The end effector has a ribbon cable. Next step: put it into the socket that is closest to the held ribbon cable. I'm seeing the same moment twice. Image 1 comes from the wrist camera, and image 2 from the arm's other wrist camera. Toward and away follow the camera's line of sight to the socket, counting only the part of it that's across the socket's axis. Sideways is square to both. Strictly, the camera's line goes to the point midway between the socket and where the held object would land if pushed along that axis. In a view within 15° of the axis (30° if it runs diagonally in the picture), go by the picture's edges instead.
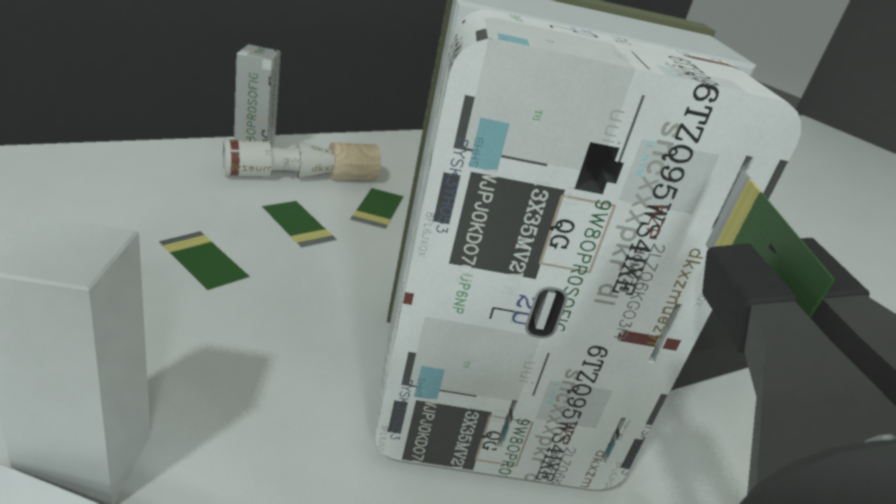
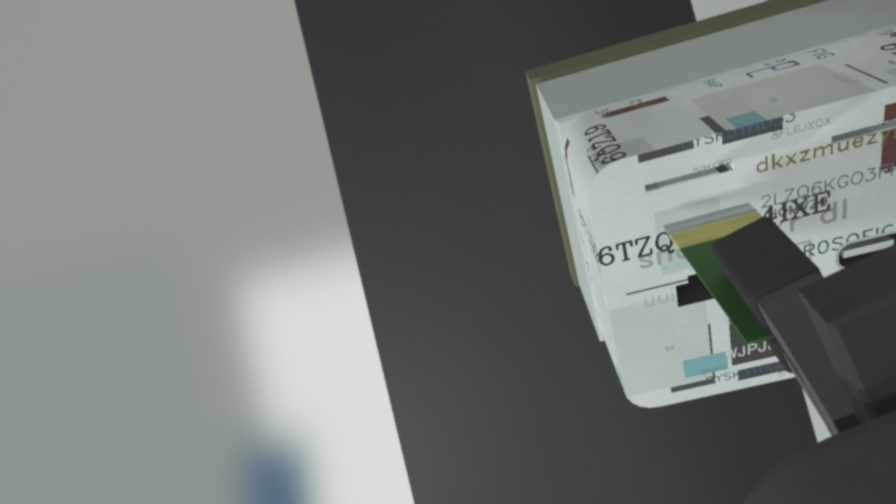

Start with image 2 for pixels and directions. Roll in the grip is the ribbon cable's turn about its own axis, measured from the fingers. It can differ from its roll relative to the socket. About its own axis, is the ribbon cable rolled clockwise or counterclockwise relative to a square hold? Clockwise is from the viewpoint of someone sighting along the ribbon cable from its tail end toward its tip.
clockwise
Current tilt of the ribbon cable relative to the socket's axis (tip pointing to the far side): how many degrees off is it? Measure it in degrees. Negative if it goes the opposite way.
-2
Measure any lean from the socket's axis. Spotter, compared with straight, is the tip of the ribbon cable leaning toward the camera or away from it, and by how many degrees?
Toward the camera, 2°
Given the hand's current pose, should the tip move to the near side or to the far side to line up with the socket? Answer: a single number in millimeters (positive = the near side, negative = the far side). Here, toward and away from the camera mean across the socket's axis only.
4.7
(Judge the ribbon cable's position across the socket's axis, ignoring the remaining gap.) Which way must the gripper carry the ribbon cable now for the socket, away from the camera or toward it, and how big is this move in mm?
Toward the camera, 4.7 mm.
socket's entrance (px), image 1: (731, 195)
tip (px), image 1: (724, 209)
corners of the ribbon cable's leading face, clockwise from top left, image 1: (741, 171), (744, 171), (708, 244), (705, 244)
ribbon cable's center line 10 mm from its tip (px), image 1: (740, 231)
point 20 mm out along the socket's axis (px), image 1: (766, 237)
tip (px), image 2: (705, 215)
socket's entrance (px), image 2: (688, 177)
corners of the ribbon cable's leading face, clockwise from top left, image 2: (663, 225), (747, 202), (748, 205), (663, 228)
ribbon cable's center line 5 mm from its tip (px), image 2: (714, 226)
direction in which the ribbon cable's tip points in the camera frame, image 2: [-0.06, -0.52, 0.85]
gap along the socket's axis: 9.3 mm
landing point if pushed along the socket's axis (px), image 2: (690, 197)
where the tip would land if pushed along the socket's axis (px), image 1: (710, 191)
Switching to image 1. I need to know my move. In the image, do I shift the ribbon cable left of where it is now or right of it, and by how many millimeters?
Right of it, 3.0 mm
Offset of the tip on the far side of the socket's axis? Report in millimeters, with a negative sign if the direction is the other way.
-4.4
